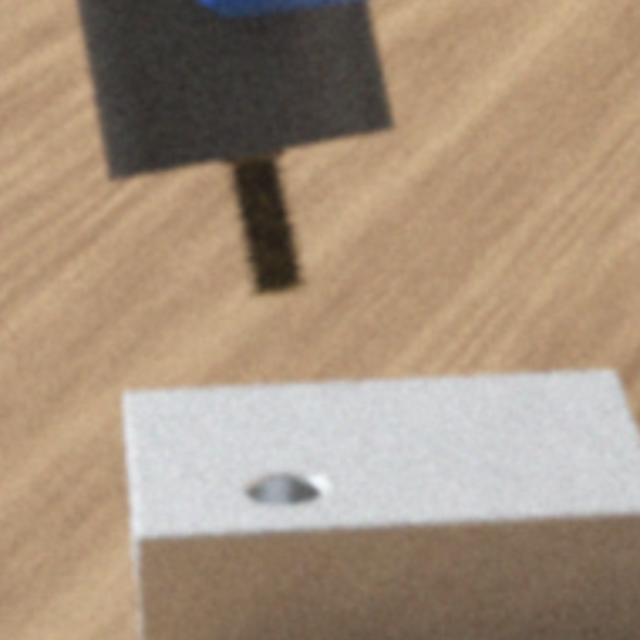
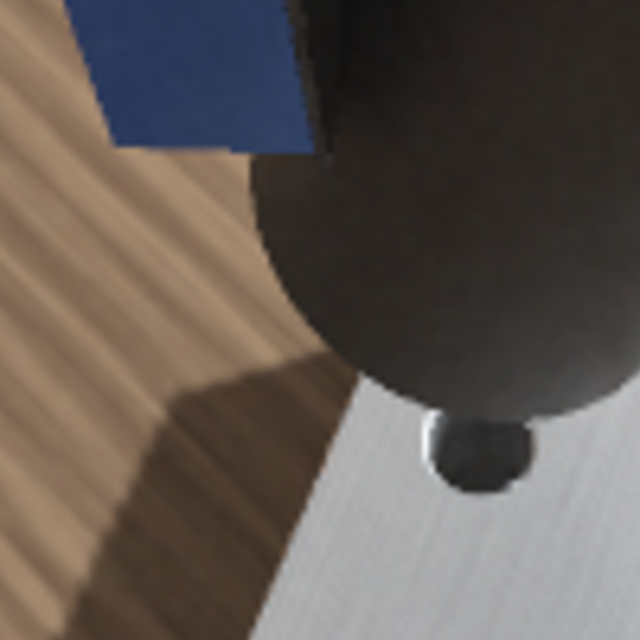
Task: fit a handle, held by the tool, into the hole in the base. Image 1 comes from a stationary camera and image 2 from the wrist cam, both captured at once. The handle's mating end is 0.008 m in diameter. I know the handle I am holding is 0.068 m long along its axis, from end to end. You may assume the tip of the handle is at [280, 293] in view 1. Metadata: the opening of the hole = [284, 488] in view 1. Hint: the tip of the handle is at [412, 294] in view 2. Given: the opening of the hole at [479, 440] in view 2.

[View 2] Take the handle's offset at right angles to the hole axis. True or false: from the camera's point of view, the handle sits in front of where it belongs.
False

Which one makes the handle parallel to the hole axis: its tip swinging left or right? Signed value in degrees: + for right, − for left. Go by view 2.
20

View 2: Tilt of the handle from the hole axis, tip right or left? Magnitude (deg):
20° left

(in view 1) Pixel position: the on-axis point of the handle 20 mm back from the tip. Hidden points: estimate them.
[246, 123]

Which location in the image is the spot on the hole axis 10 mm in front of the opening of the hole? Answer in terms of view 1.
[282, 411]

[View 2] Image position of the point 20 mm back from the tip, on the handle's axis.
[493, 175]

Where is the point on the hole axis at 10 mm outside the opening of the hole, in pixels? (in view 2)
[475, 396]

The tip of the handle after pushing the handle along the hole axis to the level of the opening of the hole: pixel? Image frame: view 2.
[429, 423]

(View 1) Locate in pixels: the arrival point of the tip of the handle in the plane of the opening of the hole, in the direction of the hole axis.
[287, 504]
